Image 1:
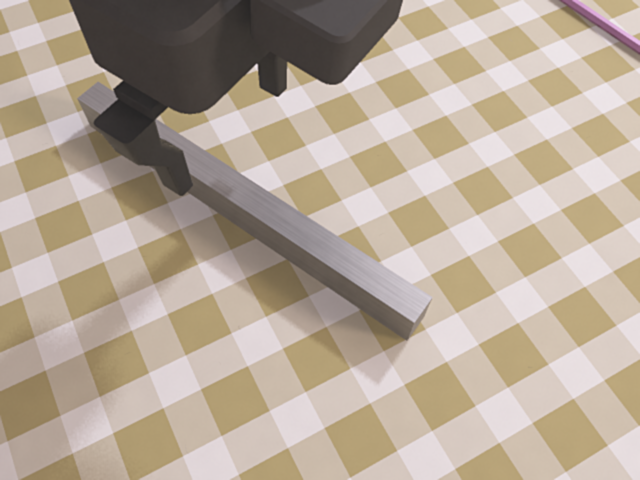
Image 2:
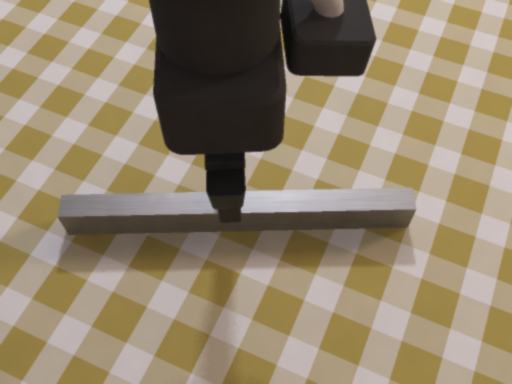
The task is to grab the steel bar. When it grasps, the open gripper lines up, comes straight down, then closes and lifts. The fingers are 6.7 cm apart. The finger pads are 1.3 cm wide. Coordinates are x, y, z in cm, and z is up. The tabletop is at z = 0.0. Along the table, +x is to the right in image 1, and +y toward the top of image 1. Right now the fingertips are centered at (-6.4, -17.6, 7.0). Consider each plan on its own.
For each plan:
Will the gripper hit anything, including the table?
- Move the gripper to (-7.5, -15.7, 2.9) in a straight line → No.
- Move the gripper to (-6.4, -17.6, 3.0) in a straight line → No.
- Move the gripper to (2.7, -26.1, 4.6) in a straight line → No.
